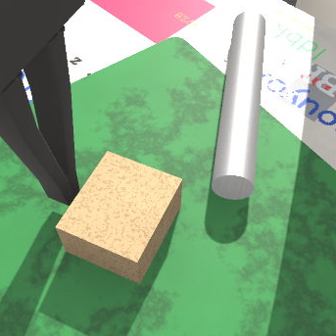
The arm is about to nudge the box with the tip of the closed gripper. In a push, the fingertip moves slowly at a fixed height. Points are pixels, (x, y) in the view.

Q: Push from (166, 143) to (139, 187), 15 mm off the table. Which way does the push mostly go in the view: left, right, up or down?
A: down

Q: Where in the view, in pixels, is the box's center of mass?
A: (123, 215)

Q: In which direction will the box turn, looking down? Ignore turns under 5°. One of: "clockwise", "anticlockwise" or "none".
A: none
